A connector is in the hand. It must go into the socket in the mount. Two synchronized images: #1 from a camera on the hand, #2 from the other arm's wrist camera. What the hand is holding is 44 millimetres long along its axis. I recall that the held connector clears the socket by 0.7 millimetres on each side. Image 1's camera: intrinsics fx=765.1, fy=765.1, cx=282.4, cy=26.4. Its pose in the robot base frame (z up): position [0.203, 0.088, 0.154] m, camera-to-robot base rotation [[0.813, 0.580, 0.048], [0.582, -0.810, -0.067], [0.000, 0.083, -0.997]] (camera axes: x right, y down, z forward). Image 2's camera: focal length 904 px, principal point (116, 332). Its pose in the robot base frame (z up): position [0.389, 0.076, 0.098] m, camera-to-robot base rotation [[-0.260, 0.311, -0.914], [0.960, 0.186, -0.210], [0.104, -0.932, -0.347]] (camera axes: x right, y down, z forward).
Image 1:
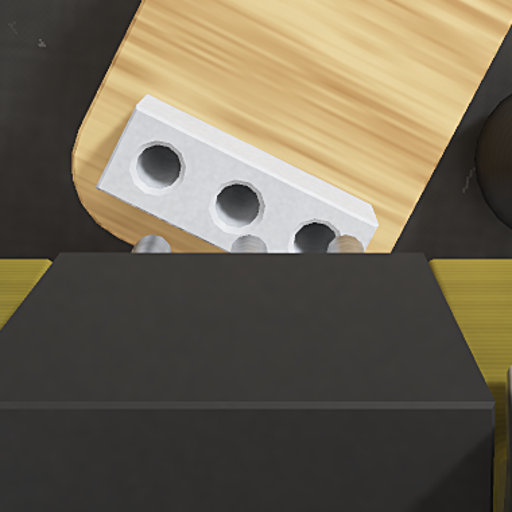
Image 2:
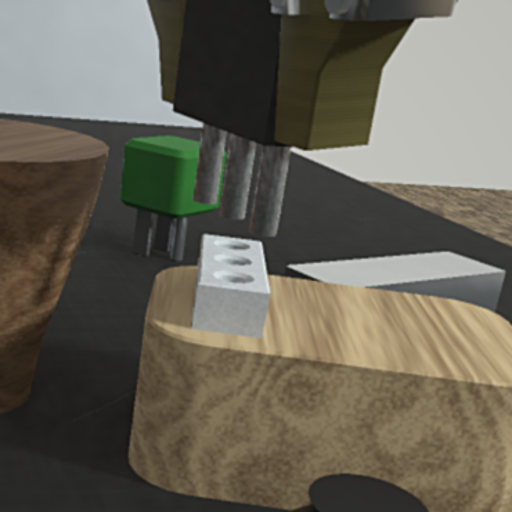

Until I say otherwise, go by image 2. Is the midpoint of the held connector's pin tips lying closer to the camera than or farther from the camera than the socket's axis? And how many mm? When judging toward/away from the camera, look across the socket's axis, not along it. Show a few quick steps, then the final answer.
Image 2: tip at (231, 216), socket at (233, 259)
Image 1: tip at (249, 253), socket at (237, 207)
Let g be the gap along the axis, d the offset away from image 2's camera, and s the offset to the right in image 2
s ≈ -1.5 mm
In image 2 it looks 8.1 mm out along the axis: 0.97 g + 0.26 d = 8.1
In image 1 it looks 2.5 mm across the axis (right is positive): -0.95 d + 0.32 s = 2.5
Solving: g = 9.2 mm, d = -3.1 mm
Final answer: closer, 3.1 mm

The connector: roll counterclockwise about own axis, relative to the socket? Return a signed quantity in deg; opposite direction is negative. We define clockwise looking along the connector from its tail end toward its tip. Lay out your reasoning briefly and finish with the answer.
Across its tip, its midline runs from (221, 216) to (241, 216)
Matched to the socket, that would run from (220, 214) to (243, 217)
So it's rolled about 27° counterclockwise
Final answer: 27

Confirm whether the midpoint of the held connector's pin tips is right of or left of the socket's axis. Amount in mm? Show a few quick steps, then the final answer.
Tip at (231, 216), socket at (233, 259)
Gap along the axis ≈ 9.2 mm
Pushed straight in, it lands at (224, 262)
Its miss has a component of 7.7 px left
Scale that way ≈ 5.17 px/mm
Offset = 7.7 / 5.17 = 1.5 mm
Final answer: left, 1.5 mm
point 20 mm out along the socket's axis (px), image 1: (226, 265)
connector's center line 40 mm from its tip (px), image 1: (224, 462)
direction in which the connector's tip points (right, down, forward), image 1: [0.00, -0.08, 1.00]
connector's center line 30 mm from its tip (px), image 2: (256, 51)
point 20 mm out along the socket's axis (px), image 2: (248, 157)
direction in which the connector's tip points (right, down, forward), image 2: [-0.10, 0.93, 0.35]
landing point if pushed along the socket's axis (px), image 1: (252, 227)

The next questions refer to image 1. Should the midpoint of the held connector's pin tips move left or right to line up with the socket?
left
